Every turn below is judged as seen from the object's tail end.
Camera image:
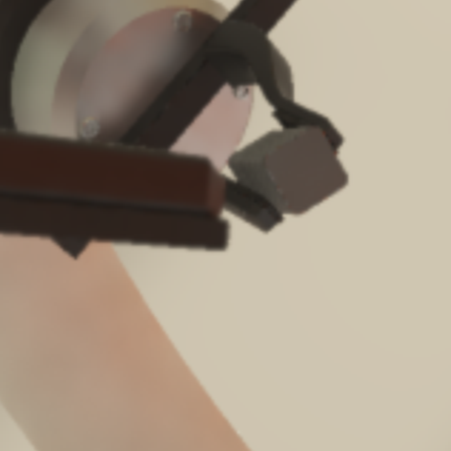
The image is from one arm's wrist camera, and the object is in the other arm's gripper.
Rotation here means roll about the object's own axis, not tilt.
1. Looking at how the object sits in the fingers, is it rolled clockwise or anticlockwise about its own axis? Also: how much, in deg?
18.2° anticlockwise
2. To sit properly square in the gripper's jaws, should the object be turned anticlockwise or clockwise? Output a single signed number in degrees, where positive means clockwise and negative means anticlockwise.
18.2
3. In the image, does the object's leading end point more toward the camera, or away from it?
Toward
